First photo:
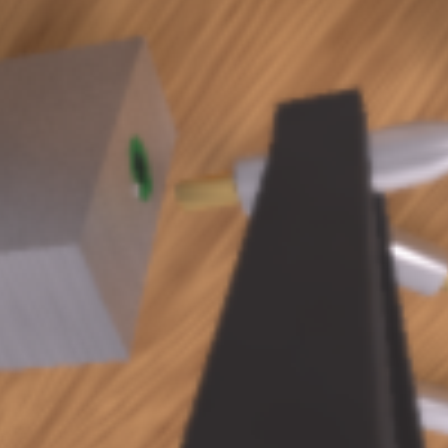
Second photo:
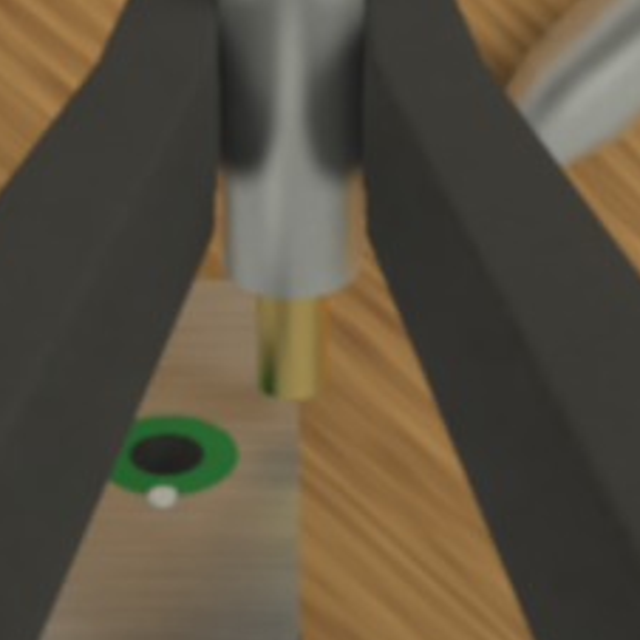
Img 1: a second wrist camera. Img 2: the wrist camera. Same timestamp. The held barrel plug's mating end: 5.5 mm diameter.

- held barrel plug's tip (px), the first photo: [178, 197]
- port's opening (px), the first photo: [140, 168]
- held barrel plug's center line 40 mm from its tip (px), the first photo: [418, 151]
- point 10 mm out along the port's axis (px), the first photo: [200, 159]
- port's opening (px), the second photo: [166, 454]
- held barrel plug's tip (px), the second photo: [291, 389]
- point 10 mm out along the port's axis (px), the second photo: [164, 340]
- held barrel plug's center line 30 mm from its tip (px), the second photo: [290, 30]
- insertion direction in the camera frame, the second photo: [0.01, 0.92, 0.39]
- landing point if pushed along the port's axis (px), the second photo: [291, 424]
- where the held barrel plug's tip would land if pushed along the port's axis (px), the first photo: [160, 200]

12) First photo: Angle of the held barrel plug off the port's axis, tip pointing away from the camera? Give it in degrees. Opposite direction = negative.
-0.2

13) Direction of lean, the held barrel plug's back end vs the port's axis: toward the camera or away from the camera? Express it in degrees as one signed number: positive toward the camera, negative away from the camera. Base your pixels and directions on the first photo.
-0.2

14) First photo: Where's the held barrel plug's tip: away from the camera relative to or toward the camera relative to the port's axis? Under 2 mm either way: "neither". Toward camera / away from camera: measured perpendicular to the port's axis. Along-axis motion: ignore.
away

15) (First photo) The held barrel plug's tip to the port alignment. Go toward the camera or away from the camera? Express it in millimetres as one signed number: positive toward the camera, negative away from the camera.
9
